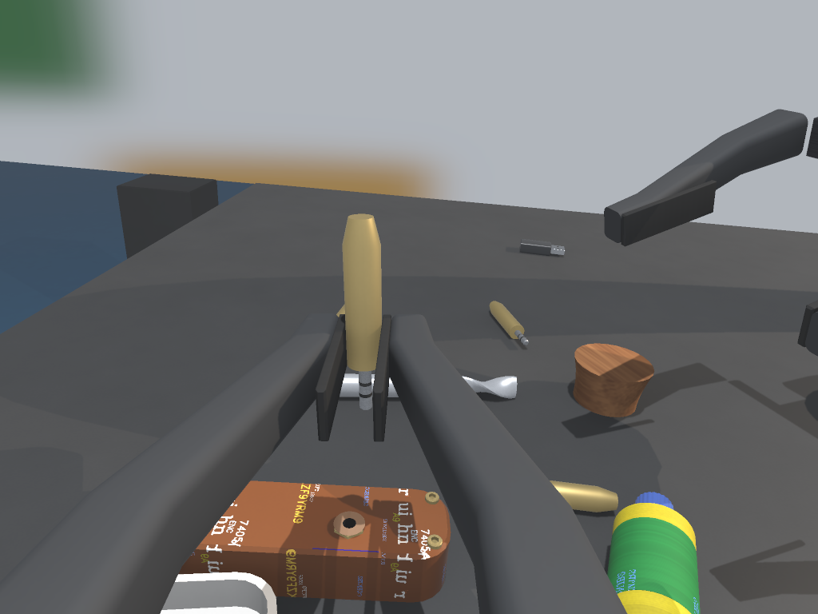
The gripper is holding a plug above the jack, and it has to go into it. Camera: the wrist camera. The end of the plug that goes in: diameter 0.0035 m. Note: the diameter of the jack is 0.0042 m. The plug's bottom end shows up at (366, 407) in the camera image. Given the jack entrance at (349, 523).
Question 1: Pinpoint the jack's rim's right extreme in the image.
(356, 523)

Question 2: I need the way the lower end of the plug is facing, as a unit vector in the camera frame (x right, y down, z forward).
[0.00, 0.93, 0.37]

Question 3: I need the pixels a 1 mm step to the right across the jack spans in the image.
3.2

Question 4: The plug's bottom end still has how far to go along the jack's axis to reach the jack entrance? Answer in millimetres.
43.5 mm

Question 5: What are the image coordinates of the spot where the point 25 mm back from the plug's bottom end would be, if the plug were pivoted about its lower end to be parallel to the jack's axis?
(369, 327)

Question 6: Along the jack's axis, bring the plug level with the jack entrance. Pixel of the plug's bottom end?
(360, 524)

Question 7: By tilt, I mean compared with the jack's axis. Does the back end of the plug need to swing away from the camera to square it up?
No

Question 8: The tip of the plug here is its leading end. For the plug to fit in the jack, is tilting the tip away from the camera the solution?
Yes

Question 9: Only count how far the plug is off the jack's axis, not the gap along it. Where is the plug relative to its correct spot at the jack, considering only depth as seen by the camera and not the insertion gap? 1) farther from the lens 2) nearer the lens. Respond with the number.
2

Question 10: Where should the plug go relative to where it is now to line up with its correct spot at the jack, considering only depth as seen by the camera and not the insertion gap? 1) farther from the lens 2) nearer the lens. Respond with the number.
1

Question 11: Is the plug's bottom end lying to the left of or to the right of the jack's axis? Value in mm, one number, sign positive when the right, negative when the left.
3.6

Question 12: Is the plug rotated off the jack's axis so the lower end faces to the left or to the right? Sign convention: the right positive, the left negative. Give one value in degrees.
3

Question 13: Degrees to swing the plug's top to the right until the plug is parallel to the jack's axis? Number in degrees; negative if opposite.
3
